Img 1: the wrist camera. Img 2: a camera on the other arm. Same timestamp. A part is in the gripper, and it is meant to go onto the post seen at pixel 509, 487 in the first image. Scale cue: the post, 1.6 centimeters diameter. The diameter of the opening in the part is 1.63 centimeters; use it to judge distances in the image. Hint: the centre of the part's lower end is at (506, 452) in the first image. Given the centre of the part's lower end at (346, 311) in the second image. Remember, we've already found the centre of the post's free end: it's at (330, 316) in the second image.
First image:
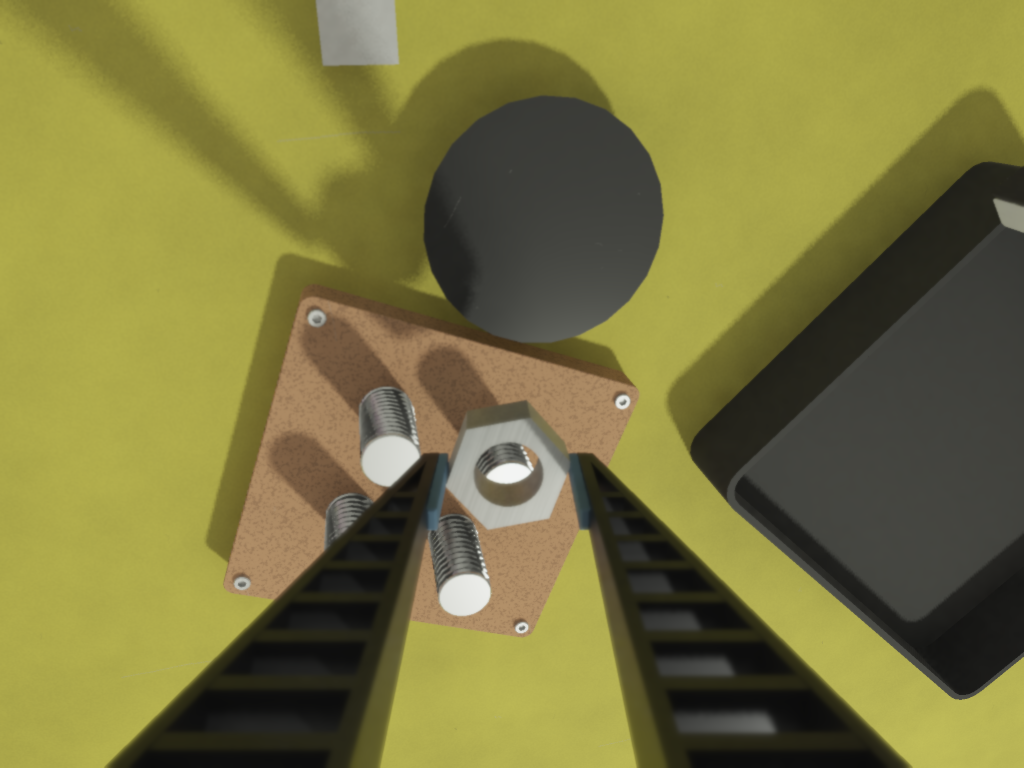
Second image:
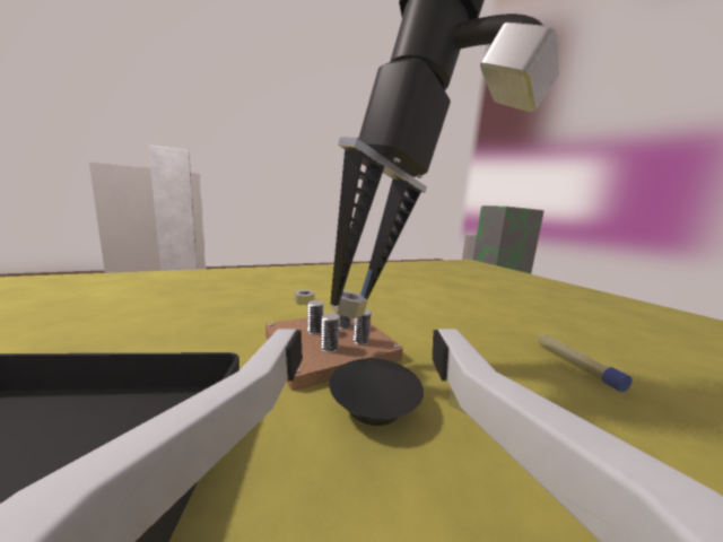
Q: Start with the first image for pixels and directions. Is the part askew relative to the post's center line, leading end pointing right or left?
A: Right
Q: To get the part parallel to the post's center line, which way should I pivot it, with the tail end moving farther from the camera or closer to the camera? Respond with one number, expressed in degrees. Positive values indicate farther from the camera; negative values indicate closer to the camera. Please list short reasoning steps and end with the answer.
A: If it were straight, the part would be seen about 31° from end-on
It's seen about 22° from end-on
Its tail end leans 31 - 22 = 9° closer to the camera, so its leading end points farther from the camera
So: 9
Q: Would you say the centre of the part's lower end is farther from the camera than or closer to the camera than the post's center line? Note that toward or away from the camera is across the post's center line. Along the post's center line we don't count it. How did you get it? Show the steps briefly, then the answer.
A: The first image: leading end at (506, 452), post at (509, 487)
The second image: leading end at (346, 311), post at (330, 316)
Let g be the gap along the axis, d the offset away from the first image's camera, and s the offset to the right in the first image
s ≈ 2.4 mm
In the first image it looks -8.3 mm out along the axis: 0.56 g + 0.83 d - 0.01 s = -8.3
In the second image it looks 4.5 mm out along the axis: 0.92 g + 0.18 d - 0.34 s = 4.5
Solving: g = 8.9 mm, d = -16.0 mm
So: Closer
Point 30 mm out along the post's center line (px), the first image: (533, 555)
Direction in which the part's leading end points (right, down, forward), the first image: [-0.04, -0.29, 0.96]
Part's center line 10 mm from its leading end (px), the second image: (349, 300)
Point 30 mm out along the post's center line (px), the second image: (332, 283)
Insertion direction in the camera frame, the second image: [-0.07, 0.97, 0.21]
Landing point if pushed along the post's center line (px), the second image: (346, 321)
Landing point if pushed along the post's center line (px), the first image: (499, 436)
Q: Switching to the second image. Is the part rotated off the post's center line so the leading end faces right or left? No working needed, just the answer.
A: Left
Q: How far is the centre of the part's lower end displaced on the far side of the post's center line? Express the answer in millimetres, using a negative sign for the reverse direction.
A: -9.2
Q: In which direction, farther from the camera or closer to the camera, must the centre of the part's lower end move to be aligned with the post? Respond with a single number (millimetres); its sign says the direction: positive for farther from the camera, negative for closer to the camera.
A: 9.2
